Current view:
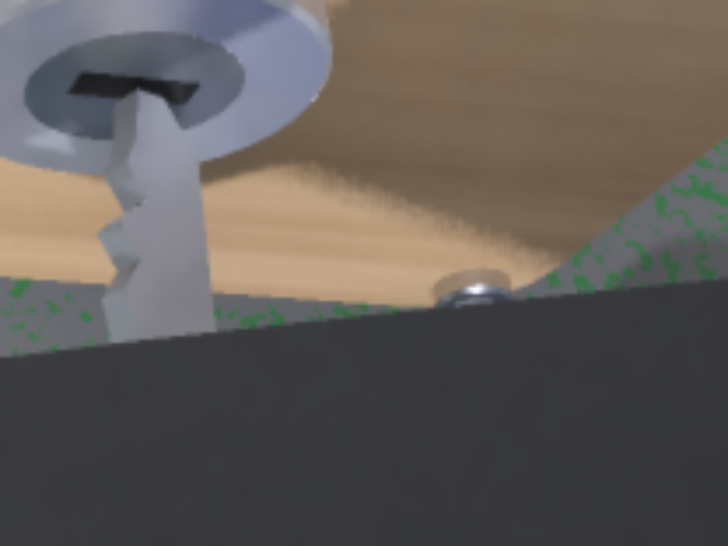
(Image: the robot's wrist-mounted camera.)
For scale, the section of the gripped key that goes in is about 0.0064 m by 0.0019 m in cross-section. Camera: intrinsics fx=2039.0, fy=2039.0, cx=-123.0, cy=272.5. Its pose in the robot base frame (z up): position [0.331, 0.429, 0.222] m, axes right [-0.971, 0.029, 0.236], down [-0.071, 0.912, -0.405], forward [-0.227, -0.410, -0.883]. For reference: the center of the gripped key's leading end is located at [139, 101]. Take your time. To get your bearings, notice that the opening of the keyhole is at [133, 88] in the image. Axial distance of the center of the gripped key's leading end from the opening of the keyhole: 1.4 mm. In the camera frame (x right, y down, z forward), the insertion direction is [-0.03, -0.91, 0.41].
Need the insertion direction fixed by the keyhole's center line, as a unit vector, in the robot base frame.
[0.00, -1.00, 0.00]

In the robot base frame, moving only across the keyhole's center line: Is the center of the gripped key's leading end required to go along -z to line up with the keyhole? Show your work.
Move right ≈ -0.2 mm, along [-0.92, 0.00, 0.39]
Move to the far side ≈ 1.1 mm, along [-0.39, 0.00, -0.92]
z: -0.2 × 0.39 + 1.1 × -0.92 = -1.1 mm
Answer: Yes

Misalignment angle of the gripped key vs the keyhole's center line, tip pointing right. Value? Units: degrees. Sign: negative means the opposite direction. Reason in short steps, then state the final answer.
Tip at [139, 101]
10 mm back along its center line: [154, 264]
If it were straight, that would be at [154, 264]
The difference has a component of 0.0 px right
At about 18.84 px/mm, that's 0.0 / 18.84 = 0.0 mm
Its rear end leans asin(0.0 / 10) = 0° that way
Answer: 0

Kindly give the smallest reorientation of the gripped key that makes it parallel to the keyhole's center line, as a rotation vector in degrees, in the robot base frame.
[0, 0, 0]

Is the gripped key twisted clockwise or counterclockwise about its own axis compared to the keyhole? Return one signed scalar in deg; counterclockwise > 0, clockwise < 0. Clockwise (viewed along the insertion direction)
-23

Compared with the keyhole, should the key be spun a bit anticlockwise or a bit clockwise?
anticlockwise

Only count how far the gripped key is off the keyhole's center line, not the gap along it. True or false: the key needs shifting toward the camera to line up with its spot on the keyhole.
False

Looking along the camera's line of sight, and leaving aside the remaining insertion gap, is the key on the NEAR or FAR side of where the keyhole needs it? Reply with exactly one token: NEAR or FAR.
NEAR
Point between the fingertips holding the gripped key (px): [107, 537]
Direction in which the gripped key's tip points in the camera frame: [-0.03, -0.91, 0.41]
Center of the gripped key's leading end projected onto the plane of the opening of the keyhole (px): [136, 78]
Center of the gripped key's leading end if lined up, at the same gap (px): [135, 110]
